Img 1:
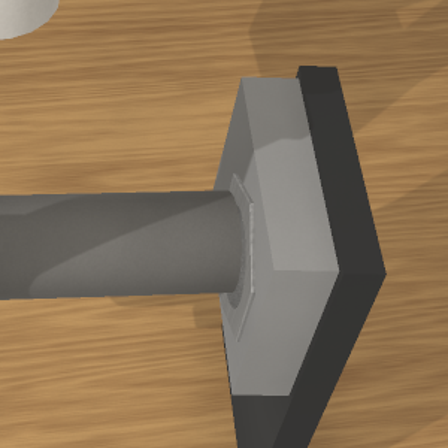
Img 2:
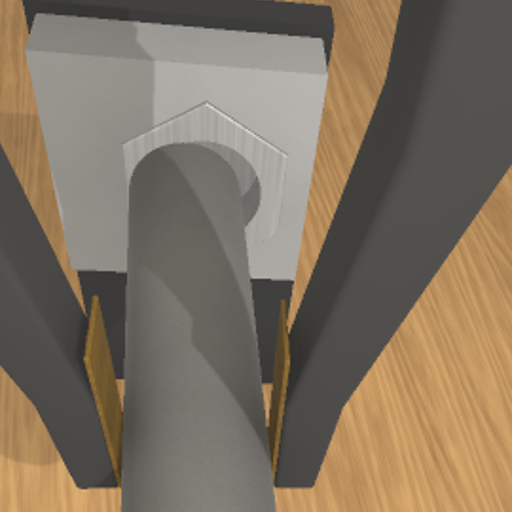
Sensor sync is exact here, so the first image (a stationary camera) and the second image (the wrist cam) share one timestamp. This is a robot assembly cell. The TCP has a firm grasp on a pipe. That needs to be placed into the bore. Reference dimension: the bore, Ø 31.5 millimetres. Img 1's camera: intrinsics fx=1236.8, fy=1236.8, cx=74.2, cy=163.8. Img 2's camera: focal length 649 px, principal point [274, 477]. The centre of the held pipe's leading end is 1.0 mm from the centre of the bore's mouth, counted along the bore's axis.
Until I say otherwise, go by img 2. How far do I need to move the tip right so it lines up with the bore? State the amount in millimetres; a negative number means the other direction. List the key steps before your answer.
Tip at [185, 195], bore at [205, 194]
Gap along the axis ≈ 1.0 mm
Pushed straight in, it lands at [185, 193]
Its miss has a component of 20.2 px left
Scale that way ≈ 3.55 px/mm
Offset = 20.2 / 3.55 = 5.7 mm
Answer: 5.7
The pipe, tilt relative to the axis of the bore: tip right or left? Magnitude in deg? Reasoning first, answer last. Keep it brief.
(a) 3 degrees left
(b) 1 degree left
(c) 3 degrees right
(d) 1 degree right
Tip at [185, 195]
50 mm back along its center line: [191, 325]
If it were straight, that would be at [179, 325]
The difference has a component of 11.7 px right
At about 4.14 px/mm, that's 11.7 / 4.14 = 2.8 mm
Its back end leans asin(2.8 / 50) = 3° that way, so its tip points left
Answer: a
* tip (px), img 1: [228, 241]
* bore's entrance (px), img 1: [234, 256]
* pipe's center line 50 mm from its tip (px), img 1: [66, 245]
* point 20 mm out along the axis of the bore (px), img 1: [168, 255]
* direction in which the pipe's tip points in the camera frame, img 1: [0.99, -0.02, 0.12]
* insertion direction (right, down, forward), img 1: [1.00, 0.02, 0.08]
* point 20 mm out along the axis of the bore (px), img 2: [204, 241]
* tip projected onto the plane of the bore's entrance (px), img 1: [232, 241]
